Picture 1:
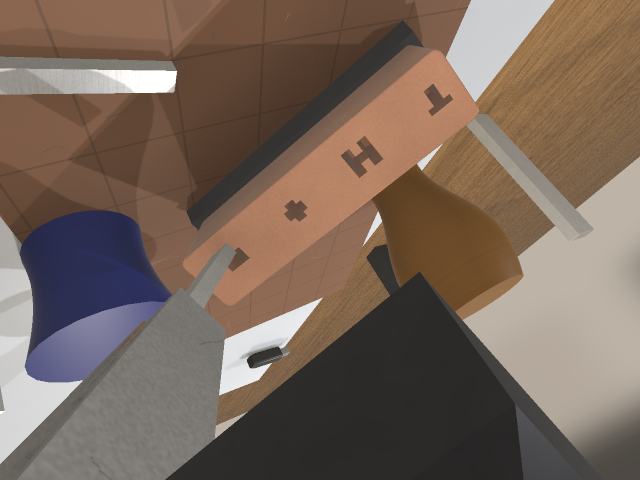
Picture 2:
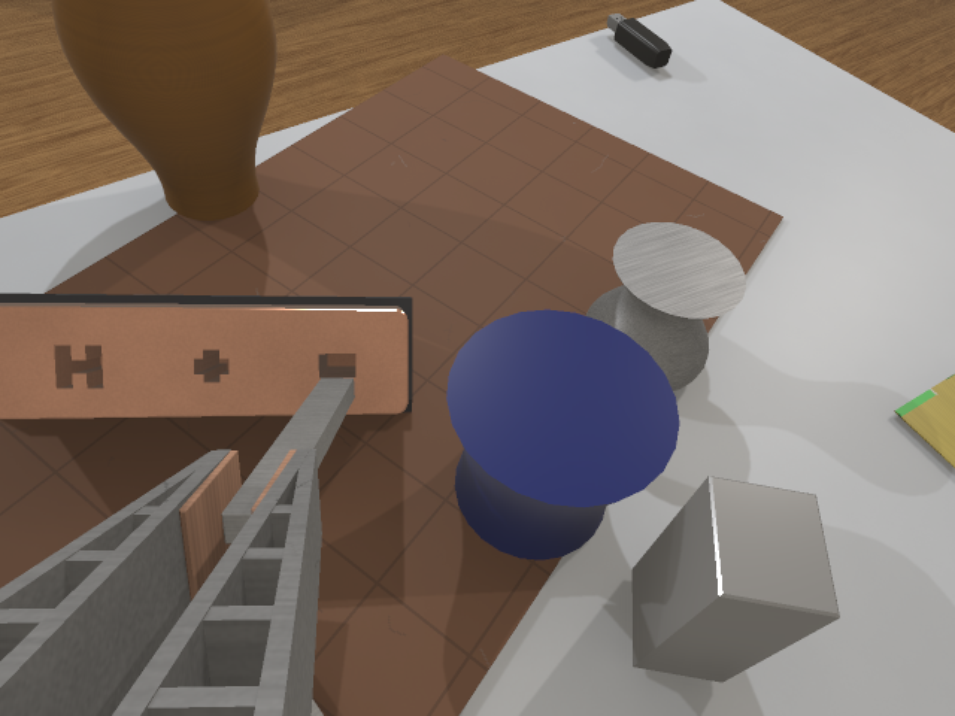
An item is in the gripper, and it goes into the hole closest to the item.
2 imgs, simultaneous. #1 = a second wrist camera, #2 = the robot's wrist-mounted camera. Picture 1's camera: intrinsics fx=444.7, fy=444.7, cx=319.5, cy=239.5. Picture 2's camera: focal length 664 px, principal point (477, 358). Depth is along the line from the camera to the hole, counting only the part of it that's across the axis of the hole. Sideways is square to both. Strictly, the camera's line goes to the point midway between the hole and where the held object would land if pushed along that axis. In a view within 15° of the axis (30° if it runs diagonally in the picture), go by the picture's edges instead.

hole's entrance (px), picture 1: (235, 259)
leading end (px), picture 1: (224, 254)
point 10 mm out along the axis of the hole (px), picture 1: (231, 271)
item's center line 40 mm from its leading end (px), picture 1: (199, 291)
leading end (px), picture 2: (338, 387)
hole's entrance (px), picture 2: (337, 365)
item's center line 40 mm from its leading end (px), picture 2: (302, 444)
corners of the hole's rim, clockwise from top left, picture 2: (318, 353), (356, 353), (356, 377), (319, 377)
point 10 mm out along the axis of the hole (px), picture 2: (334, 370)
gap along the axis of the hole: 2.9 mm
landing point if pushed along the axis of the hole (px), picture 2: (339, 386)
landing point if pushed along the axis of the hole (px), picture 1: (225, 250)
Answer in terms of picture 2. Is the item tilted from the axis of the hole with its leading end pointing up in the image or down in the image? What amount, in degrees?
up, 9°
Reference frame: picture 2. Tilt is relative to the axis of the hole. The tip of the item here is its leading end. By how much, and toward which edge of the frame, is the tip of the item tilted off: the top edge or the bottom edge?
9° toward the top edge
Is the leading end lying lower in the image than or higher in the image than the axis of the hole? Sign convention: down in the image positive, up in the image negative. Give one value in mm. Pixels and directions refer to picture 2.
5.5
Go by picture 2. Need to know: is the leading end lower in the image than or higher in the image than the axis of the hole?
lower
